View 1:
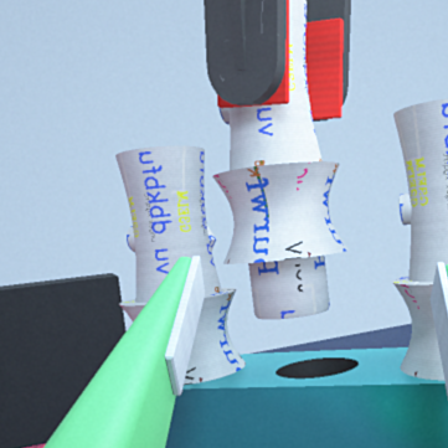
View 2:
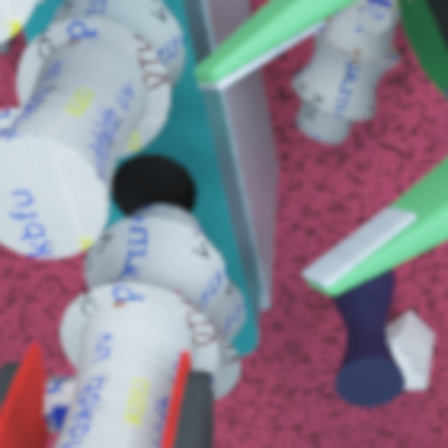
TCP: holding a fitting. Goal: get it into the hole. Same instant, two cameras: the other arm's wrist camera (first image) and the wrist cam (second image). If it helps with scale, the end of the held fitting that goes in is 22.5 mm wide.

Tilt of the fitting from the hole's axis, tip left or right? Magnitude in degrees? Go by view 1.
0 deg

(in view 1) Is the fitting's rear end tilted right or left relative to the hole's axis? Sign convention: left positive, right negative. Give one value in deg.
0

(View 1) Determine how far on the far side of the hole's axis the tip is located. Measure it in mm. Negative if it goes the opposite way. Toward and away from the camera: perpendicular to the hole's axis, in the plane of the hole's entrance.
-3.3

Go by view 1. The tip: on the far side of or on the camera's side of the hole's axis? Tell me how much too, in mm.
Camera's side, 3.3 mm

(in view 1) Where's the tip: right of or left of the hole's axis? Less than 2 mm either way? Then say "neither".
Left

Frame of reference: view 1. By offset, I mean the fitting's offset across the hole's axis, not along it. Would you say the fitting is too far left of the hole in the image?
Yes
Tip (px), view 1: (292, 312)
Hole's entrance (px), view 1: (317, 367)
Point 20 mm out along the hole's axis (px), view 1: (310, 302)
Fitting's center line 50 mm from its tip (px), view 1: (273, 141)
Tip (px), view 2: (164, 238)
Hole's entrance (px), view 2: (153, 191)
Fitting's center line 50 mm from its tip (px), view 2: (132, 371)
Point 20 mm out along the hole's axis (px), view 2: (141, 232)
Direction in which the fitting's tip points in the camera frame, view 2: [0.00, -0.61, 0.79]
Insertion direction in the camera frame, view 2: [0.00, -0.61, 0.79]
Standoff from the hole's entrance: 17.9 mm
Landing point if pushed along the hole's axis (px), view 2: (173, 201)
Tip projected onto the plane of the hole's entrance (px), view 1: (299, 372)

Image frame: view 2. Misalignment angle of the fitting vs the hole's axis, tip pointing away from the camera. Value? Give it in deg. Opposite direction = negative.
0
